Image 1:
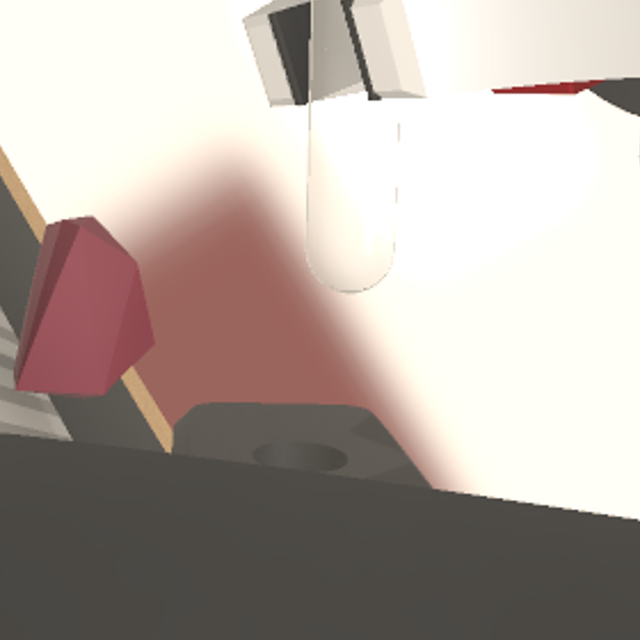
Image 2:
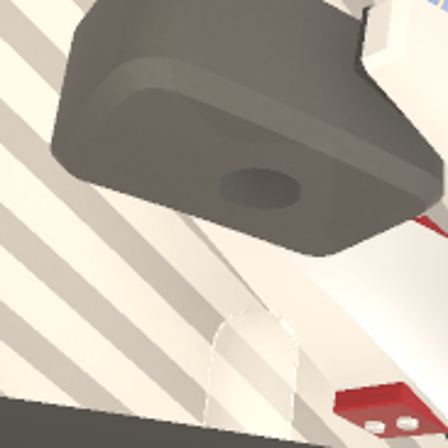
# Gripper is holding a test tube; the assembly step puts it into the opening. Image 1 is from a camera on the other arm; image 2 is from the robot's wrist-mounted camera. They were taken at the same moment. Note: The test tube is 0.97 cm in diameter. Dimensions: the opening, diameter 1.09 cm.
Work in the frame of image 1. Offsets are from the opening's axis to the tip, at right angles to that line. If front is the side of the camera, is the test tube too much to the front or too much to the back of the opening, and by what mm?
Too much to the back, 2.3 mm.

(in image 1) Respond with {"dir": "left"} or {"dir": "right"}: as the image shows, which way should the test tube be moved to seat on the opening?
{"dir": "left"}

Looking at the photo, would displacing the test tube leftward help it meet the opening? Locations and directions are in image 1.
Yes

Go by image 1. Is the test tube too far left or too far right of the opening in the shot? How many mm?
Right, 4.2 mm

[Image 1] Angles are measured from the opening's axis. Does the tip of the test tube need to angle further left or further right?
Further left
